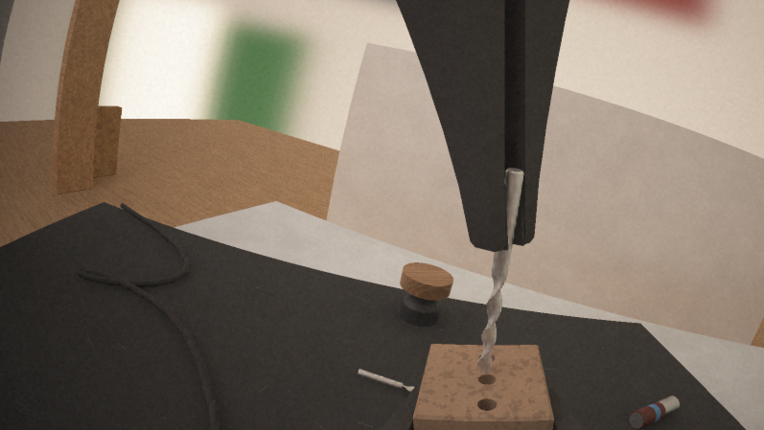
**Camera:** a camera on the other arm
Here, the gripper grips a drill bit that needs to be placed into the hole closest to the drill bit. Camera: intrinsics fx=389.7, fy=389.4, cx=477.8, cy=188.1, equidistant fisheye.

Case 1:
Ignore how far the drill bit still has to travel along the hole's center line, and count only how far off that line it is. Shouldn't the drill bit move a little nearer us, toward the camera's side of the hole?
Yes

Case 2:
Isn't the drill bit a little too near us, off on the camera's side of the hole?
No

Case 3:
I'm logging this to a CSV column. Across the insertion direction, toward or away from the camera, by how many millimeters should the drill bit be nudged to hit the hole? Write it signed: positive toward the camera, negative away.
1.8

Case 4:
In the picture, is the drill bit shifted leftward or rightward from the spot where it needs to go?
It's shifted leftward.

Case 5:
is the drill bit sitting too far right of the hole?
no

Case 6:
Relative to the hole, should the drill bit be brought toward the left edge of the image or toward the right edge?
It should be brought toward the right edge.

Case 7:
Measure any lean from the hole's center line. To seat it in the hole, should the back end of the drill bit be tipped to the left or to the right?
left

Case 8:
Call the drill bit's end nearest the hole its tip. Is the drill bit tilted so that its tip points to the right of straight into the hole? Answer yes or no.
no

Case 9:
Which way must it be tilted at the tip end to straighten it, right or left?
right

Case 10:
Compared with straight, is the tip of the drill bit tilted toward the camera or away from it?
The tip is tilted 7.0° away from the camera.

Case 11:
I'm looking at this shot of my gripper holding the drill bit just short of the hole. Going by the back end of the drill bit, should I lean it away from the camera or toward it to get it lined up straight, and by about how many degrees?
Away from the camera, 7.0°
